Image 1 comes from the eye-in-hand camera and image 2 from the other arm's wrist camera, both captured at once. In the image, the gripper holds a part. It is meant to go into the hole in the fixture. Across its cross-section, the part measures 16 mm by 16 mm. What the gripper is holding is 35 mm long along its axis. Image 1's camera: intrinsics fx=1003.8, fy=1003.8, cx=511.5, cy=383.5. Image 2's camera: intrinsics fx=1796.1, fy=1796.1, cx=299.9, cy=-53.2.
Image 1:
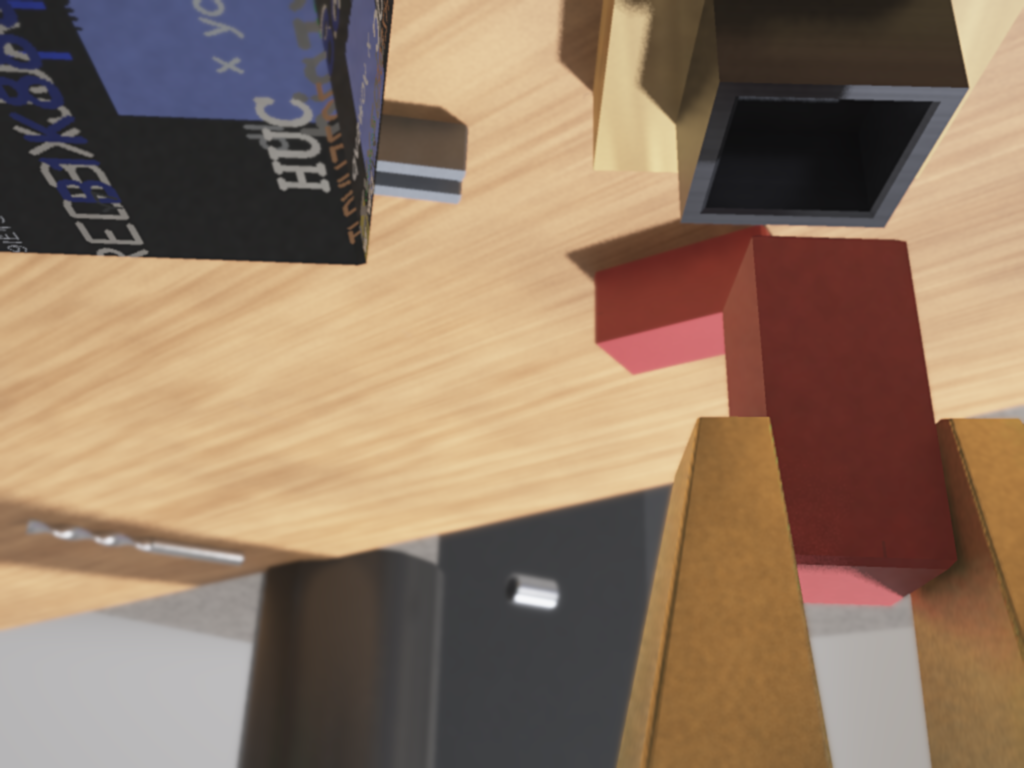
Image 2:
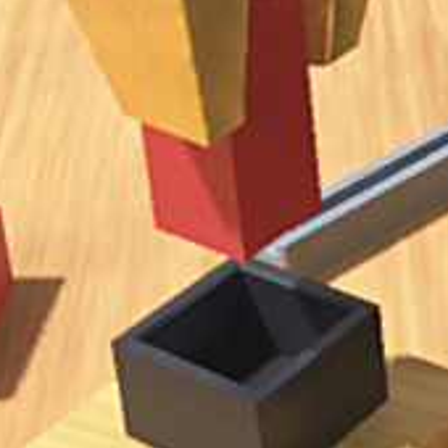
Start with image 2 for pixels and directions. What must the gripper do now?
It's lined up and straight, so push it straight in.
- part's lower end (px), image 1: (807, 273)
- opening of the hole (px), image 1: (810, 162)
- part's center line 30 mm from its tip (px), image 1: (835, 535)
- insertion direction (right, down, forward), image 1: [0.03, -0.91, 0.42]
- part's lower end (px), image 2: (239, 222)
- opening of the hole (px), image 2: (245, 322)
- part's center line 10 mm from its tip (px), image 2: (231, 156)
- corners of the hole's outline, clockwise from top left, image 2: (138, 337), (239, 265), (353, 308), (253, 387)
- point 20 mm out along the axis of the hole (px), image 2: (229, 195)
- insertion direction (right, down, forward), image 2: [0.09, 0.92, 0.38]
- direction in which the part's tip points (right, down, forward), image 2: [0.09, 0.92, 0.38]
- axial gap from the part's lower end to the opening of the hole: 15 mm
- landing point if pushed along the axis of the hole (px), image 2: (251, 316)
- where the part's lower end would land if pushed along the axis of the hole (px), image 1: (795, 164)
